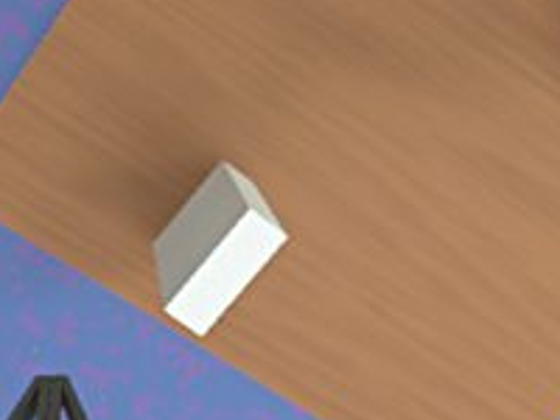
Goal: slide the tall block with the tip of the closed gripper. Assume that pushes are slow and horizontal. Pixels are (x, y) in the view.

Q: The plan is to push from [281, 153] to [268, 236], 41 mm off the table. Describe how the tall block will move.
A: It slides, and turns clockwise by about 20° (seen from above).
